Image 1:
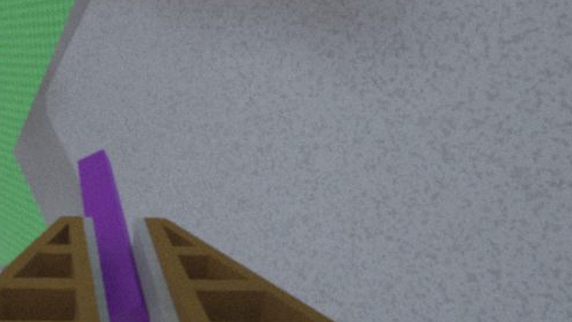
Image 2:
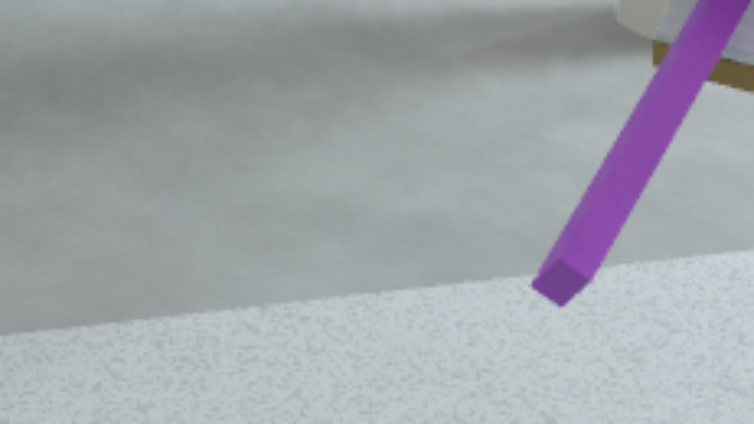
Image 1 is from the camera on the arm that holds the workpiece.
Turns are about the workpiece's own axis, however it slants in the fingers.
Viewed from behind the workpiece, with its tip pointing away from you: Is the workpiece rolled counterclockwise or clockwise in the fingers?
counterclockwise

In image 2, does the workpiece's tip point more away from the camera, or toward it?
toward

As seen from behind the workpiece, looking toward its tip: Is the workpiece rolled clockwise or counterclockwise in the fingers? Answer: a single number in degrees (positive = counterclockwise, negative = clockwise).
28.7
